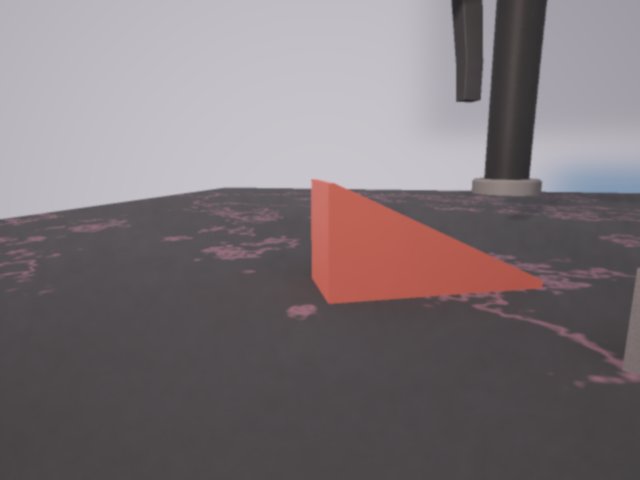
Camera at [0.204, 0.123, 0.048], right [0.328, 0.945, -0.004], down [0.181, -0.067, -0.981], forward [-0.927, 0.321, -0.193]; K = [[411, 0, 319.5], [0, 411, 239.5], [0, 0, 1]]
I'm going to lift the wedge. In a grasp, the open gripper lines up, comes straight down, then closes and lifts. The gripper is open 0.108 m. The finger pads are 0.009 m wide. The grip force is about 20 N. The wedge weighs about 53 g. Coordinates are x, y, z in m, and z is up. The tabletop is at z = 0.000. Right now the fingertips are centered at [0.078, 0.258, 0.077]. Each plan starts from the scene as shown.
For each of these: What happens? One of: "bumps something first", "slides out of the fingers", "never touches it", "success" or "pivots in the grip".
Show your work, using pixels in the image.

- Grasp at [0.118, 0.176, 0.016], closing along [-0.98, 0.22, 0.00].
Open fingertips: [360, 245] and [546, 426]
Their height above the table: 0.016 m
Way in: a finger hits the wedge at [349, 193].
Answer: bumps something first

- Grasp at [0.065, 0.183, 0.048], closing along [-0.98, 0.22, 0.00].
Open fingertips: [329, 158] and [392, 157]
Their height above the table: 0.048 m
Way in: clear.
Between the pads: nothing. They close 0.010 m short of it.
Answer: never touches it
